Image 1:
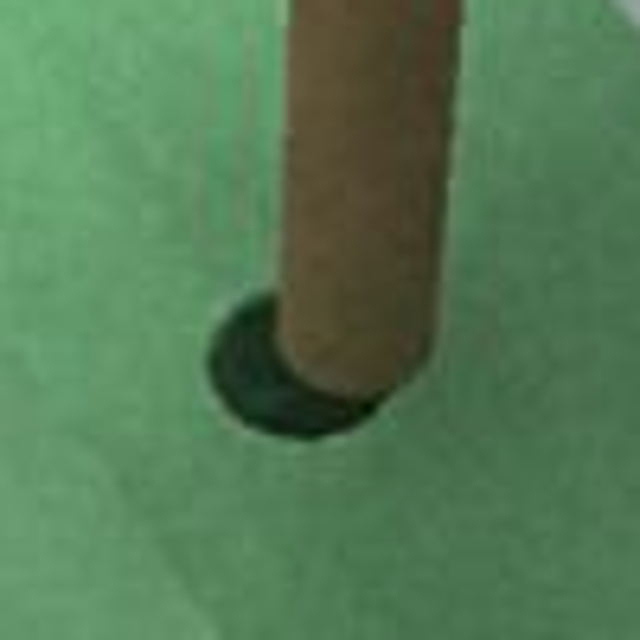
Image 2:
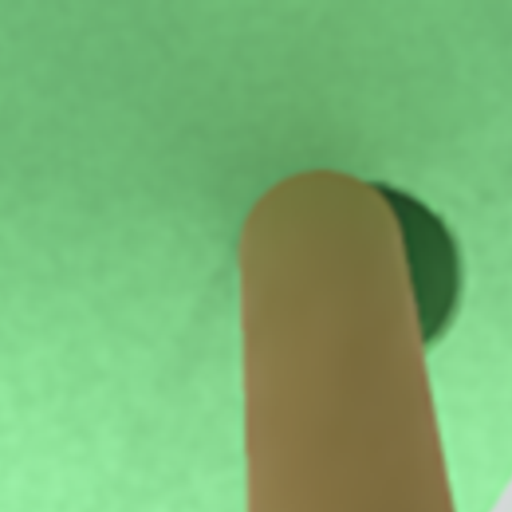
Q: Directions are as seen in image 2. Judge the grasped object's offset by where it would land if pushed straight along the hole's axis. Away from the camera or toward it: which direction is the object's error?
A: Toward the camera.
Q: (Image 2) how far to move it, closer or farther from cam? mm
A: farther, 2.4 mm
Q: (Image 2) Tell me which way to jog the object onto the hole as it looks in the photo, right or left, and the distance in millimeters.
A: Right, 2.2 millimeters
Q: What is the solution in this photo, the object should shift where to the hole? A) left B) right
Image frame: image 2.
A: B
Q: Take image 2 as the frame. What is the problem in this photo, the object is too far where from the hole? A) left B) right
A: A
